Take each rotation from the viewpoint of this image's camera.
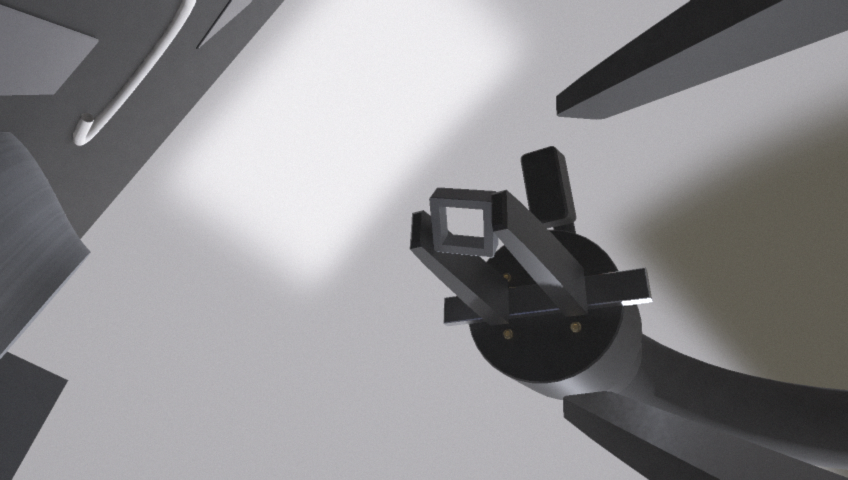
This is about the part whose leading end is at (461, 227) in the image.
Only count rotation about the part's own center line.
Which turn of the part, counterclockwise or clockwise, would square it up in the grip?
counterclockwise

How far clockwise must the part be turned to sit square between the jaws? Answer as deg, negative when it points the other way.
-19
